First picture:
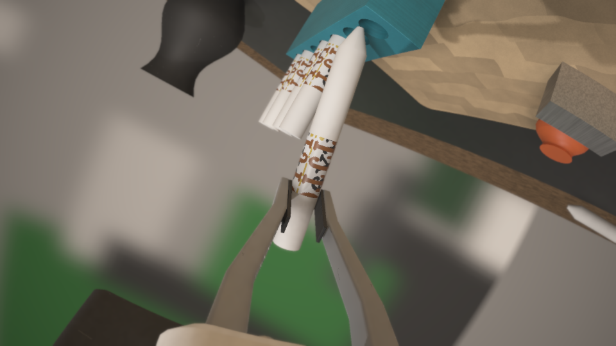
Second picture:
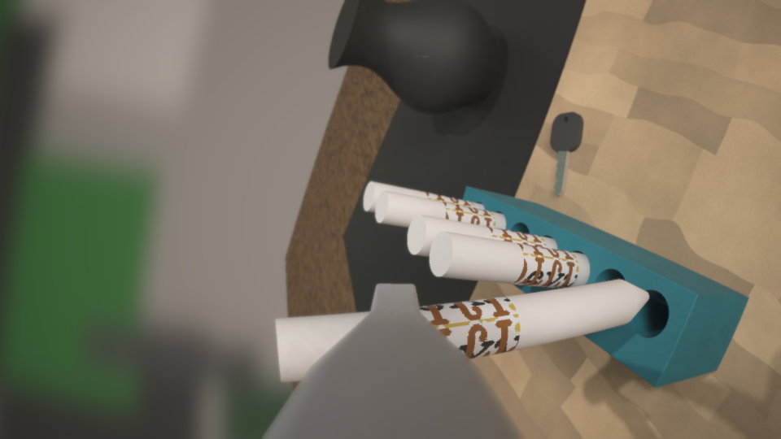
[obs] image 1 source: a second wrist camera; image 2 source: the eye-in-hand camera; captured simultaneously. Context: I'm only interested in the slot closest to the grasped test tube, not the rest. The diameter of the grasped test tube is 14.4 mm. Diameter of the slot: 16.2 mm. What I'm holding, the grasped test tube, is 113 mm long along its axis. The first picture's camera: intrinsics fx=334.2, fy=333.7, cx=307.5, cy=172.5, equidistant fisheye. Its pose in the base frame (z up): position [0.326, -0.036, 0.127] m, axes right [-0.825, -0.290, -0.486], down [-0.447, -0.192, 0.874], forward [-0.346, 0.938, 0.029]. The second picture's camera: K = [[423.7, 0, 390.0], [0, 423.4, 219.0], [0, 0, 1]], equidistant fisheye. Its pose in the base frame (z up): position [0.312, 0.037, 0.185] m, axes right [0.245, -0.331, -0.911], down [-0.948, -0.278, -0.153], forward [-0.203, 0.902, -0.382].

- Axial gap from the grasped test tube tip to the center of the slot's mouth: 2.3 mm
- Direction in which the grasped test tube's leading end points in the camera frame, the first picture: [0.32, -0.94, -0.15]
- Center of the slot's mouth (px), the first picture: (373, 29)
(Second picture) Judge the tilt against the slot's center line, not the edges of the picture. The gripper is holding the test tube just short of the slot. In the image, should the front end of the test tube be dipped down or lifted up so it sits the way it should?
down
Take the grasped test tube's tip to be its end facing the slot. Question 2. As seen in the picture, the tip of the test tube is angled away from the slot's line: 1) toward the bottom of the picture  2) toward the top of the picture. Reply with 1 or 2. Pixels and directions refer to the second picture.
2
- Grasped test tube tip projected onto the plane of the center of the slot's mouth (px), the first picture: (362, 24)
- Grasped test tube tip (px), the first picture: (360, 28)
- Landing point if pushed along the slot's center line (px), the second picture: (648, 296)
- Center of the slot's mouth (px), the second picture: (649, 313)
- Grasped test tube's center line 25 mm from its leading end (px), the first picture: (344, 74)
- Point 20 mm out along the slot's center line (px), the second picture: (615, 313)
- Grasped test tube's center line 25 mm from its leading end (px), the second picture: (593, 307)
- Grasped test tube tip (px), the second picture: (645, 296)
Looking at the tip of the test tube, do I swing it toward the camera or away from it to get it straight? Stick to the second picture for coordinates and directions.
Away
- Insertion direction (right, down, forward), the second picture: [0.91, 0.15, 0.38]
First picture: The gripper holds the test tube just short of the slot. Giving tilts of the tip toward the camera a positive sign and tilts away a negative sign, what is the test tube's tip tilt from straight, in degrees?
+6°
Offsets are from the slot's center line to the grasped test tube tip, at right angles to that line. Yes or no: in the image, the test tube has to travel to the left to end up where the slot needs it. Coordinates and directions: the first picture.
No
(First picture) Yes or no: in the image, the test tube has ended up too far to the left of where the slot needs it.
Yes
